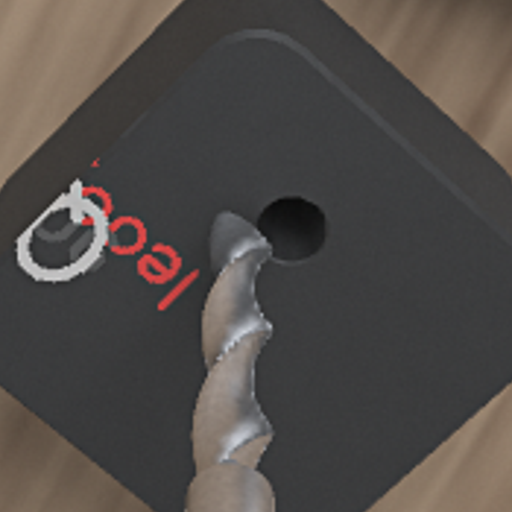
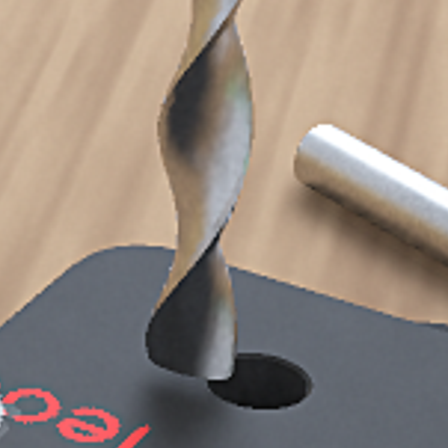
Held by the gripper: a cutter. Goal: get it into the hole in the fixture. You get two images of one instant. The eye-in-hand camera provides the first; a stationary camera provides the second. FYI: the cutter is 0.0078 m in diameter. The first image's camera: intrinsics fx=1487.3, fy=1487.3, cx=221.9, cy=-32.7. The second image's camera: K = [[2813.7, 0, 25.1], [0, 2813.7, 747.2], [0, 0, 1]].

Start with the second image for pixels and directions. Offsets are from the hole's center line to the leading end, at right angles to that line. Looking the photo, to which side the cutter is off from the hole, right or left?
Left
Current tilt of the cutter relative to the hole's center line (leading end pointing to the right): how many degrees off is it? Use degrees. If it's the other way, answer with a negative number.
+2
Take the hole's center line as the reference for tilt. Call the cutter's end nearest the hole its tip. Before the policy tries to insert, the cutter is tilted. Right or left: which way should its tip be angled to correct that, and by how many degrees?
Left, 2 degrees
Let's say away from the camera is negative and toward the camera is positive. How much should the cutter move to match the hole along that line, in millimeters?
-1.8 mm
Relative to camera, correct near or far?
Far
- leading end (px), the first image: (241, 233)
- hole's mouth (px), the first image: (291, 230)
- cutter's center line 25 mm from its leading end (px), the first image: (237, 335)
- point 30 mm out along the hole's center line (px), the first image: (304, 357)
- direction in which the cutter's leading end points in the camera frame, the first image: [0.03, -0.26, 0.96]
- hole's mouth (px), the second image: (257, 380)
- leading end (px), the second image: (189, 365)
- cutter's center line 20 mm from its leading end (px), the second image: (204, 150)
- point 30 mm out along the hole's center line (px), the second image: (298, 55)
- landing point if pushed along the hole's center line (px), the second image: (187, 383)
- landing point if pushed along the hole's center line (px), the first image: (241, 226)
